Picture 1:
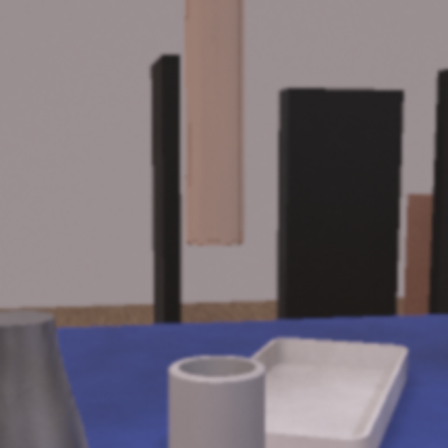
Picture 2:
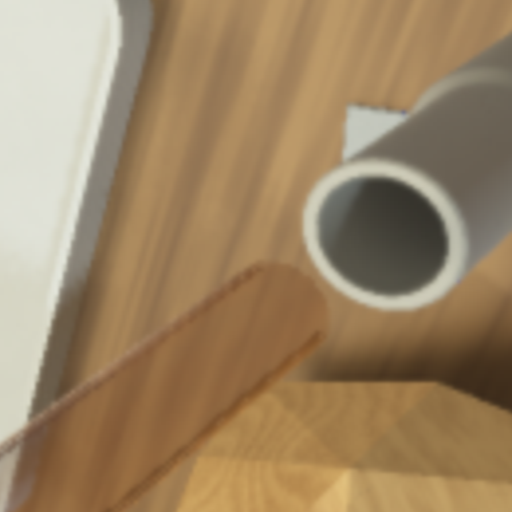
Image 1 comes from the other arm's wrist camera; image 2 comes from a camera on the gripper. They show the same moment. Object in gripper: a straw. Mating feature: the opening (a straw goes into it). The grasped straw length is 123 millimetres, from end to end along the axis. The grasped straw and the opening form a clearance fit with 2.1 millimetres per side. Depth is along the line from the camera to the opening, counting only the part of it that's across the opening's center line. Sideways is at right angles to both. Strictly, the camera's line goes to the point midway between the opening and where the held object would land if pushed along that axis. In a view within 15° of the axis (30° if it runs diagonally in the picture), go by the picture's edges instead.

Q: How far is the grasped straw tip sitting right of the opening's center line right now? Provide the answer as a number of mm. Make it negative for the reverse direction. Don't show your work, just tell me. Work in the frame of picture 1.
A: -0.5
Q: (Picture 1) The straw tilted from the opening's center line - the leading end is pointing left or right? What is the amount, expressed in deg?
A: 0°
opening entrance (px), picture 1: (217, 366)
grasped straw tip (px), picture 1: (214, 242)
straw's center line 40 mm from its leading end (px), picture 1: (214, 17)
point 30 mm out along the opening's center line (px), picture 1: (217, 206)
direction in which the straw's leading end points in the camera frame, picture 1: [-0.01, 0.99, 0.15]
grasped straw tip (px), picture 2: (278, 309)
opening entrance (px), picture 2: (380, 236)
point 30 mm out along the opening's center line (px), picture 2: (250, 339)
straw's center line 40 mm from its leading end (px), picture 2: (48, 488)
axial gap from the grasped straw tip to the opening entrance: 23.4 mm
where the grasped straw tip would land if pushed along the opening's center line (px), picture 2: (376, 232)
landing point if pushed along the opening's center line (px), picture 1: (214, 366)
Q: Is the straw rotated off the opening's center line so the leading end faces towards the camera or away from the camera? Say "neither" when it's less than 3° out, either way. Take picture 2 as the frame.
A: neither
